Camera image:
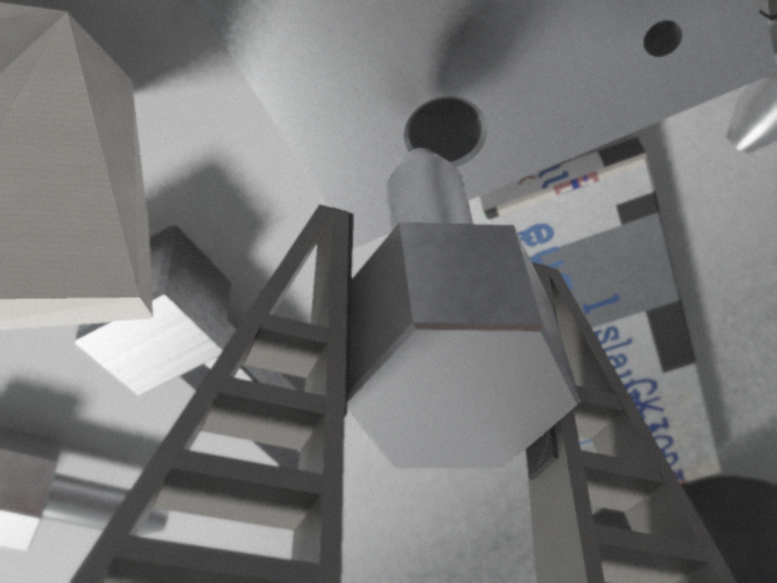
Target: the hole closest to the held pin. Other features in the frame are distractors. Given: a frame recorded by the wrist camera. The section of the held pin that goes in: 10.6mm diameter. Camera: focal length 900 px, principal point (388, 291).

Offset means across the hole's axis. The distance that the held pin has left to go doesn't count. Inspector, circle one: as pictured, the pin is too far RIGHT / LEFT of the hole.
Left
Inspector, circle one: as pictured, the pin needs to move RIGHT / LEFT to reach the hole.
Right
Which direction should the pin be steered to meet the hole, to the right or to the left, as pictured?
It should be steered to the right.
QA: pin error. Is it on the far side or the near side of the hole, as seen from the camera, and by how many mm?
Near side, 1.6 mm
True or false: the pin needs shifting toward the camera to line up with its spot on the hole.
False
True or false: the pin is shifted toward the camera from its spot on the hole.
True
